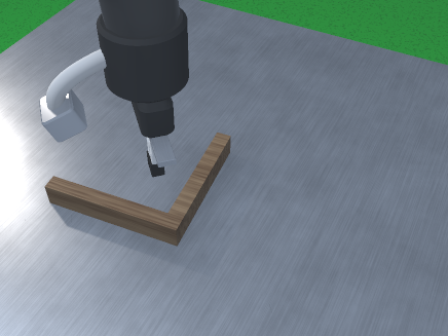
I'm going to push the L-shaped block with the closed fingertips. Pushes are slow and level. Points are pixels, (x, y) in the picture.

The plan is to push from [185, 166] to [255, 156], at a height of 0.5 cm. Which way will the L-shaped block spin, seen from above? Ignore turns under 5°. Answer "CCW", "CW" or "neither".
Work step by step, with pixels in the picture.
In the picture, it goes mostly right.
The center of mass is at [155, 195]. Projected to the push's height, it's at [156, 200].
The push's line passes above the center of mass.
Pushing right, above the center of mass, turns it clockwise.
Answer: CW
